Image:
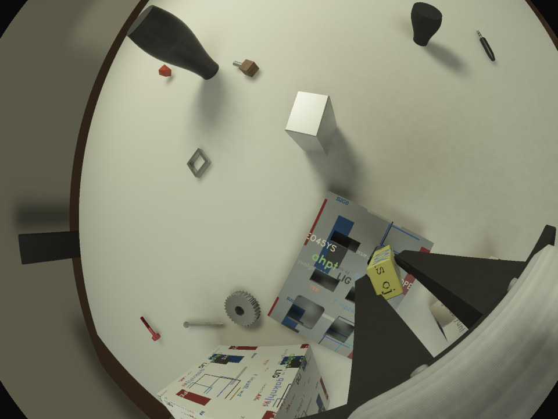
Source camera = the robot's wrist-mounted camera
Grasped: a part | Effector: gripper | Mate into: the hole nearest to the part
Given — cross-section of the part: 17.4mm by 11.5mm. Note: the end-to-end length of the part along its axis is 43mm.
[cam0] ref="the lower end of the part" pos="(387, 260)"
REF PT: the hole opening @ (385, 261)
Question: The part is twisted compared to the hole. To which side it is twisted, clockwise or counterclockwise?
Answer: Clockwise
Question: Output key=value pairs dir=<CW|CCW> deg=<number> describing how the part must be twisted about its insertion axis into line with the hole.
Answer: dir=CCW deg=37
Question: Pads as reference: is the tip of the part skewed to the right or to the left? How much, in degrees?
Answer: Right, 22°
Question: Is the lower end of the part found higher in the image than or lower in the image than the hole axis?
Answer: Higher
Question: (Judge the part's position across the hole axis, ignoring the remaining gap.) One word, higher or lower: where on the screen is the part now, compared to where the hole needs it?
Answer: higher
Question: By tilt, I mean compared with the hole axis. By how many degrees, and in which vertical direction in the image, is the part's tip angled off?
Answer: 2° down
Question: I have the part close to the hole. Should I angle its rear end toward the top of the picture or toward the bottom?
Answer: Bottom
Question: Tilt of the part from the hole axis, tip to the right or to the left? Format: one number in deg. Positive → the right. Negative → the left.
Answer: 10
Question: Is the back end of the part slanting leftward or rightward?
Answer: It slants leftward.
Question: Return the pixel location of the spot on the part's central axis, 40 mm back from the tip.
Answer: (385, 279)
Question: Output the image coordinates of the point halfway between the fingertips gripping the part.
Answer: (381, 268)
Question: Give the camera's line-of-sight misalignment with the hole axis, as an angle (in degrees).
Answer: 17°
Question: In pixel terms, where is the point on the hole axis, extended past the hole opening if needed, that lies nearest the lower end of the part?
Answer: (386, 264)
